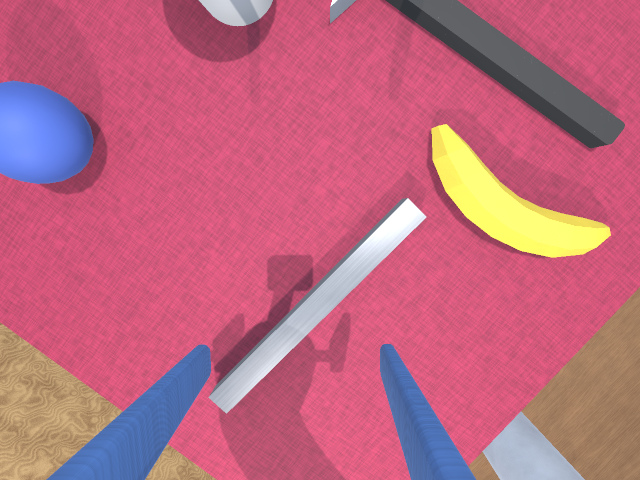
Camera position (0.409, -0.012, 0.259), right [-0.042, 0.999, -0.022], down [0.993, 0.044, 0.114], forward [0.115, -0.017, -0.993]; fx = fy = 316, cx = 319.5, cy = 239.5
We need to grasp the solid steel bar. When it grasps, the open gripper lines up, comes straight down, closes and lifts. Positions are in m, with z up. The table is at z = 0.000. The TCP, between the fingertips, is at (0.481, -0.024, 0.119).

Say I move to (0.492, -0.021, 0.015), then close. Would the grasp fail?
Yes

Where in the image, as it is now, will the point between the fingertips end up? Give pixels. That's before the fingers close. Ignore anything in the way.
(311, 308)

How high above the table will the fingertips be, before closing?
0.015 m

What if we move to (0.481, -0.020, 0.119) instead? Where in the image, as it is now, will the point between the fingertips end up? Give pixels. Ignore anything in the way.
(303, 360)

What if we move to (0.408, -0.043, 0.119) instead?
(255, 199)

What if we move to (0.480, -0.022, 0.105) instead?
(301, 343)

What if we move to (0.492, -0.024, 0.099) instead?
(298, 358)

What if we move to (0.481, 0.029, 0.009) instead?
(373, 296)

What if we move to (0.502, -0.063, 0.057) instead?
(245, 339)

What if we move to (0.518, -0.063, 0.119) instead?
(210, 428)

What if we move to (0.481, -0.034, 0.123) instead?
(271, 362)
